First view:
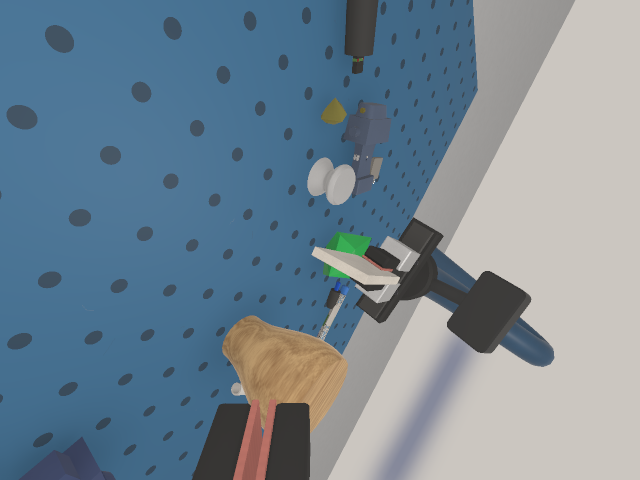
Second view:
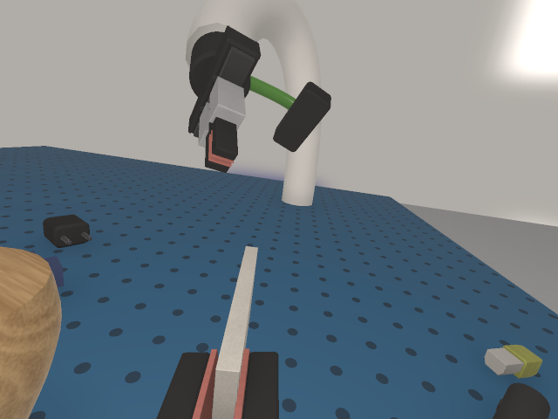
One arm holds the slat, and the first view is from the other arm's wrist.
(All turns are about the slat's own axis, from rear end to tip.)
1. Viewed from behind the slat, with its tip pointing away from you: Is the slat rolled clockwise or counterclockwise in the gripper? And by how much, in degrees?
clockwise, 8°

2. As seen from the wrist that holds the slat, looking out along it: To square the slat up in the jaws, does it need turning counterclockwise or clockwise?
counterclockwise

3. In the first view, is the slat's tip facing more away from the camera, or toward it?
toward

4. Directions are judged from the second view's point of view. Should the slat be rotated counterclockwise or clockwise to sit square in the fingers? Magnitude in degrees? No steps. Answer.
counterclockwise, 8°
